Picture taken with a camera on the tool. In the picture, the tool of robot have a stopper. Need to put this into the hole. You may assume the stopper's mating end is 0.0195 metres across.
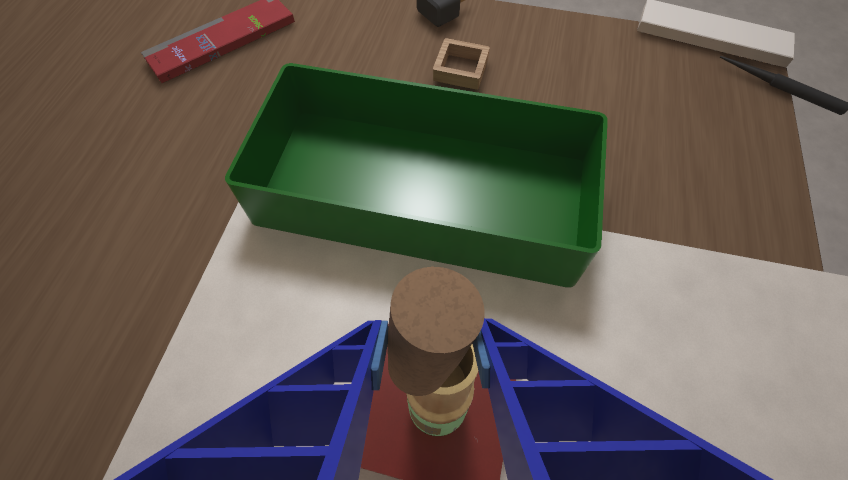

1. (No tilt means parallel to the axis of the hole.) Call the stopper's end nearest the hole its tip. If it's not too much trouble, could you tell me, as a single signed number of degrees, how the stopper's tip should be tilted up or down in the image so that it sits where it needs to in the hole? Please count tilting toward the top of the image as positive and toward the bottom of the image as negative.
+5°
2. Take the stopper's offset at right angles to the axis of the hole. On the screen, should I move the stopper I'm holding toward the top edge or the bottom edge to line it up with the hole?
top
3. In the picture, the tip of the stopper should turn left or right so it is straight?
right
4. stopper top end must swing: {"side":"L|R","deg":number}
{"side":"L","deg":7}
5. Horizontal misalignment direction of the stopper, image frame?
left
